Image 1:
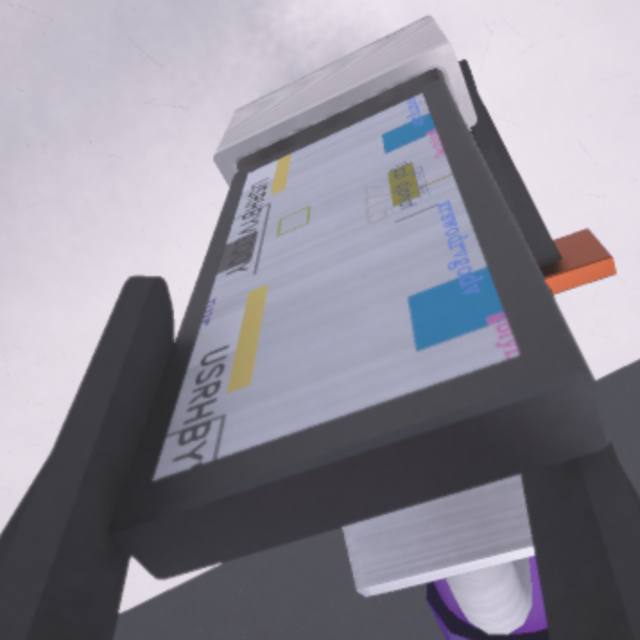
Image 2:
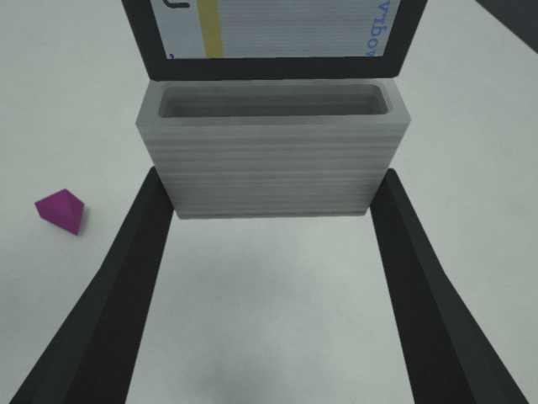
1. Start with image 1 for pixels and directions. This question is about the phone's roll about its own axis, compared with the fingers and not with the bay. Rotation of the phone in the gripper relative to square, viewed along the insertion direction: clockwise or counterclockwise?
Counterclockwise
